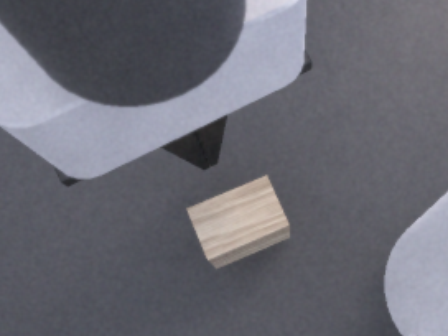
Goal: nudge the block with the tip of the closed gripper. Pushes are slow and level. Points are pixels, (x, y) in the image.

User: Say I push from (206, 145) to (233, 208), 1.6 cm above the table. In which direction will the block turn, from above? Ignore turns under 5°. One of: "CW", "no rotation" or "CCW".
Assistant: no rotation

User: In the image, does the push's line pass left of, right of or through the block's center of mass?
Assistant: Through it

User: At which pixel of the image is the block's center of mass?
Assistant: (240, 223)

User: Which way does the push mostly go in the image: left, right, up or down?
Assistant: down
